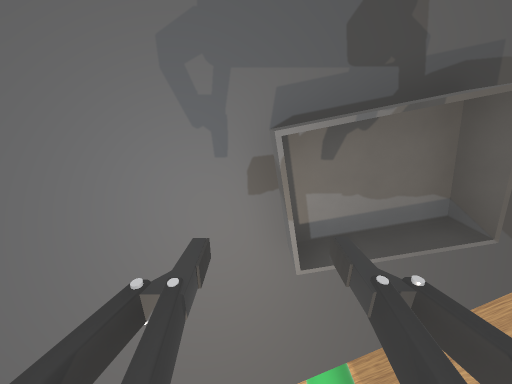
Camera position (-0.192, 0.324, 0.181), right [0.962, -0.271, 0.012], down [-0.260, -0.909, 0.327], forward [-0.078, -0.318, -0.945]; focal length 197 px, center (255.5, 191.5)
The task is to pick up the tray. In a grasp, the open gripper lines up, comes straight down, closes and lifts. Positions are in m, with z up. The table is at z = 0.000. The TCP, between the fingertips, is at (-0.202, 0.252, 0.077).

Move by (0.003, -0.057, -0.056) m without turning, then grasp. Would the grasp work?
No.

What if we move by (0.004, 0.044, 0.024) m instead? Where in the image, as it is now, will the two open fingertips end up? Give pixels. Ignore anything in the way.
(171, 194) and (342, 193)

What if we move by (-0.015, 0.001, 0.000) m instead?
(186, 252) and (305, 251)

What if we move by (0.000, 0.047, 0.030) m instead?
(154, 194) and (338, 193)

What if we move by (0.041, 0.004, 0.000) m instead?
(273, 225) and (397, 224)
